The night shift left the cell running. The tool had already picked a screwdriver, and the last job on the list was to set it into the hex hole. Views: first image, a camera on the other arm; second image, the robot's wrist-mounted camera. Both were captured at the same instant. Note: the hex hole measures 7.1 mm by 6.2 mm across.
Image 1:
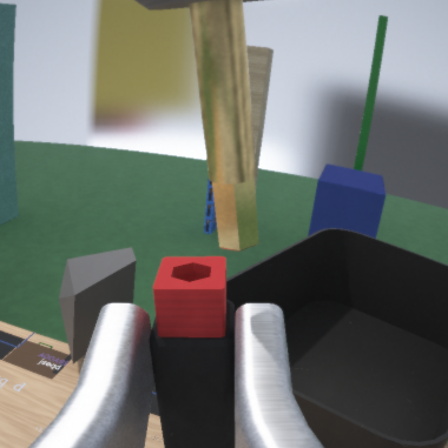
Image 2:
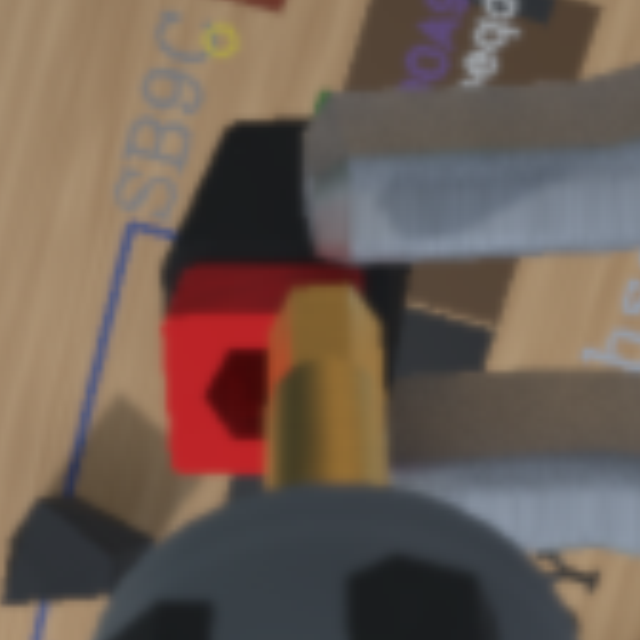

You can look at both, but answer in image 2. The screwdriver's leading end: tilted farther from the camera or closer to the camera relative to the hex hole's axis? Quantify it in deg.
3 degrees closer
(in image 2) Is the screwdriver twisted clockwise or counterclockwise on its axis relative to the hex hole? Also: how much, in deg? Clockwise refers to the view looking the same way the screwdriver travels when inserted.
2 degrees counterclockwise
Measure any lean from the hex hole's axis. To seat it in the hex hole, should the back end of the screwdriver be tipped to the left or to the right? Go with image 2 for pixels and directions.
left
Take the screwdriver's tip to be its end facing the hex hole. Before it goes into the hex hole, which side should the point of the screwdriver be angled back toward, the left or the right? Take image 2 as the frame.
It should be angled back toward the right.
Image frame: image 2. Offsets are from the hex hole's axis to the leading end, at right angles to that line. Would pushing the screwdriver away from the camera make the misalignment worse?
No
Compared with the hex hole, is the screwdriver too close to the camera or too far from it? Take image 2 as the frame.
Too close
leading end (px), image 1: [238, 242]
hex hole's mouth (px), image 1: [191, 271]
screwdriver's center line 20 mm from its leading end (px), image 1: [225, 101]
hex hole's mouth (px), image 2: [259, 395]
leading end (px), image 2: [324, 325]
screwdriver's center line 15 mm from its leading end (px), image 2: [327, 456]
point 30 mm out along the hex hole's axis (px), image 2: [193, 638]
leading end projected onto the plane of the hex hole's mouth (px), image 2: [334, 282]
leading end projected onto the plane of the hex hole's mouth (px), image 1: [238, 285]
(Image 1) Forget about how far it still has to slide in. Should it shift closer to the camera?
No
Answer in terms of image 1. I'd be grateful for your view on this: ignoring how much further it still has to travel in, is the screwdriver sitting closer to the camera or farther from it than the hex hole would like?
closer
